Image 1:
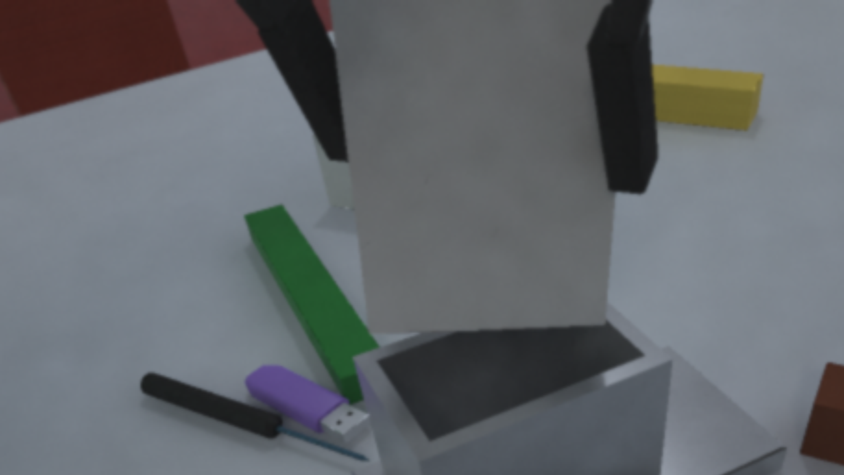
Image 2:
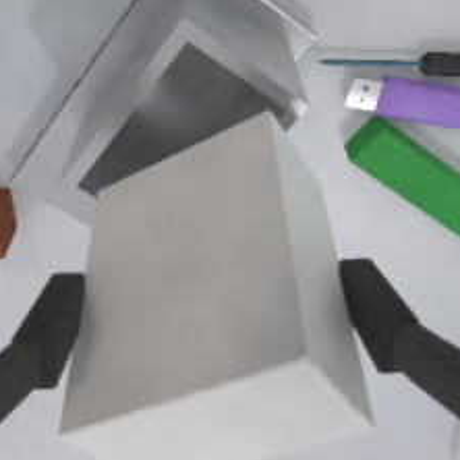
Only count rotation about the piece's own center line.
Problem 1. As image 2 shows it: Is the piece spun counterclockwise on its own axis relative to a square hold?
yes
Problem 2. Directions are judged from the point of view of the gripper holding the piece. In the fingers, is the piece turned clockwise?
no
